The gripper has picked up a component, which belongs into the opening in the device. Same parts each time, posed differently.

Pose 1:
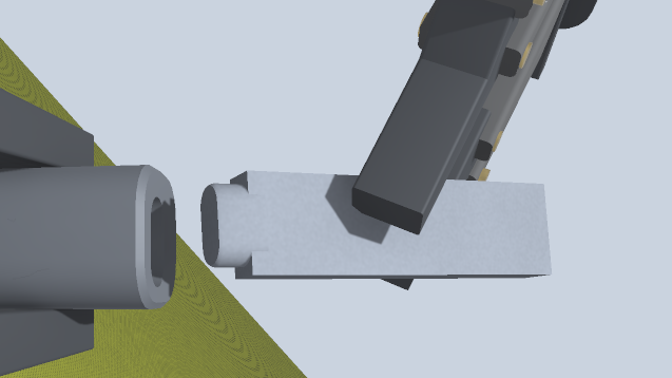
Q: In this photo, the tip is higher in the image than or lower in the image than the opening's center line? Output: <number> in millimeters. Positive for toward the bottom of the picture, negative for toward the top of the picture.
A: -2.6
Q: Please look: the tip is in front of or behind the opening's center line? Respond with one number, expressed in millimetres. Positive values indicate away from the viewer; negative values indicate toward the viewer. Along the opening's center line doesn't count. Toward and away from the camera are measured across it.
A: -1.2
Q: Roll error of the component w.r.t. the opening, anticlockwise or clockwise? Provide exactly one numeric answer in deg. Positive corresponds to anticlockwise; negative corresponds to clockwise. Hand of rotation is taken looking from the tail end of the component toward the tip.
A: -5

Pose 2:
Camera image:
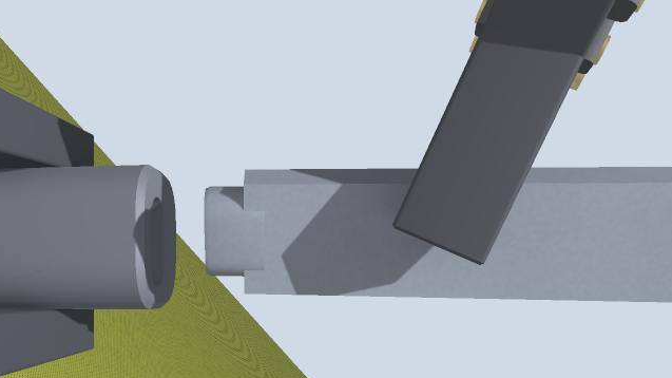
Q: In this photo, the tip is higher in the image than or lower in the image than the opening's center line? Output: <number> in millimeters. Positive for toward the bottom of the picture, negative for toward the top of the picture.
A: -1.5
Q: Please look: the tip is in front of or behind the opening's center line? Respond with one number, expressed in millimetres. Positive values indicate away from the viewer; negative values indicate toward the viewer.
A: -11.3
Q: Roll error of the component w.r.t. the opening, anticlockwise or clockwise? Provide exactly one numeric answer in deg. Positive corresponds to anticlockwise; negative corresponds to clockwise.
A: 27
